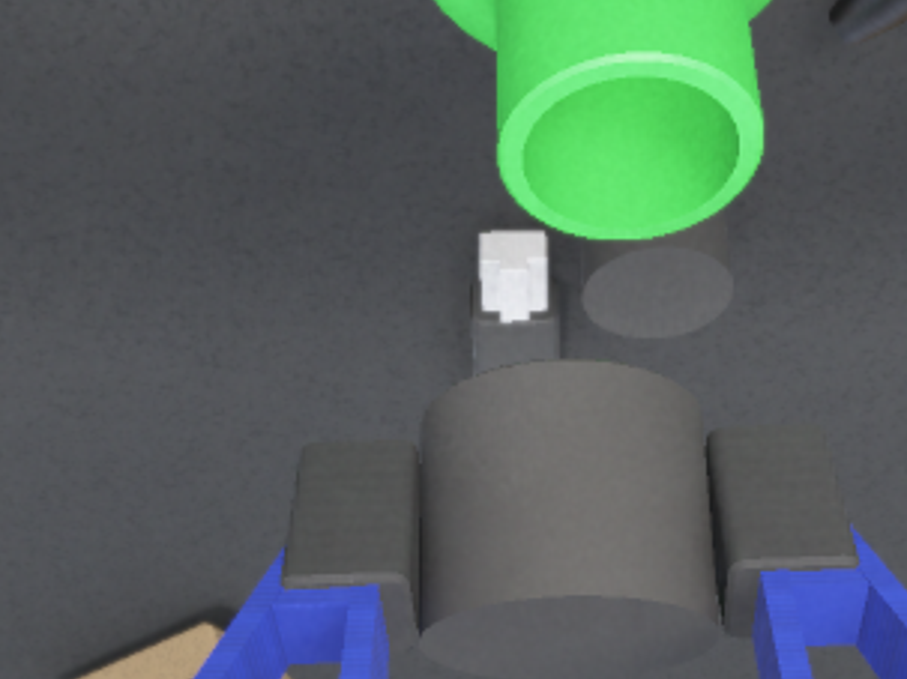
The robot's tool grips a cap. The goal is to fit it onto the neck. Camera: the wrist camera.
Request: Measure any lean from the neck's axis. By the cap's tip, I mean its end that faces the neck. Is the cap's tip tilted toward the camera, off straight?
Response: Yes.
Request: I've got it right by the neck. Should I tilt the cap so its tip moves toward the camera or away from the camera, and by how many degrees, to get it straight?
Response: Tip away from the camera, 5°
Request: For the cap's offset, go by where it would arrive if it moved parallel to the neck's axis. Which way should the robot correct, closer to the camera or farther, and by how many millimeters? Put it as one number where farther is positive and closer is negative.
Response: -18.2 mm
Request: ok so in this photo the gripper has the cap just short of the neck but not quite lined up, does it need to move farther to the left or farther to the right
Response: farther to the right
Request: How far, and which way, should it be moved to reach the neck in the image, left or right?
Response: 7.3 mm right
